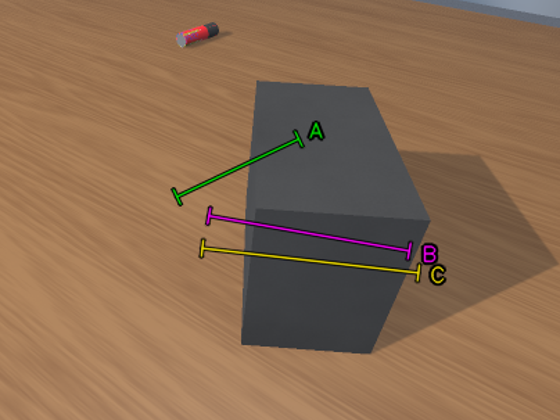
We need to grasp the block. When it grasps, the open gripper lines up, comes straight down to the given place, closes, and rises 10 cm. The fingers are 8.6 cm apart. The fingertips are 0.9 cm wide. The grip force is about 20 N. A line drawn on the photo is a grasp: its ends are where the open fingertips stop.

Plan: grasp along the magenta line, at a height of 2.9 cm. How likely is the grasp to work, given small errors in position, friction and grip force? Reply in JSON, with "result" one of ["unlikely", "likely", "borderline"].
{"result": "likely"}
